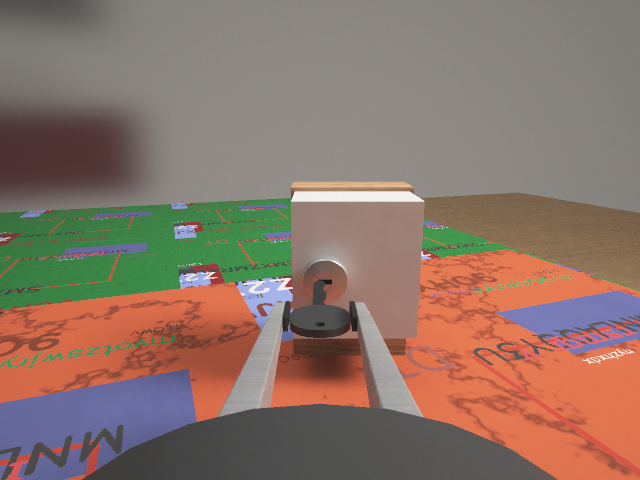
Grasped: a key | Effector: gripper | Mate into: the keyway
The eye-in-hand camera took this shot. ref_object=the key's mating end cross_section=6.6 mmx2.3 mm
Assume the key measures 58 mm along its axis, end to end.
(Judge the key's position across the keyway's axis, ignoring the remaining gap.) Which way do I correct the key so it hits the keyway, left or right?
right
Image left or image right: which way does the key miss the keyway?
Image left
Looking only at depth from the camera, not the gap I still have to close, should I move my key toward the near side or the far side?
Toward the far side.
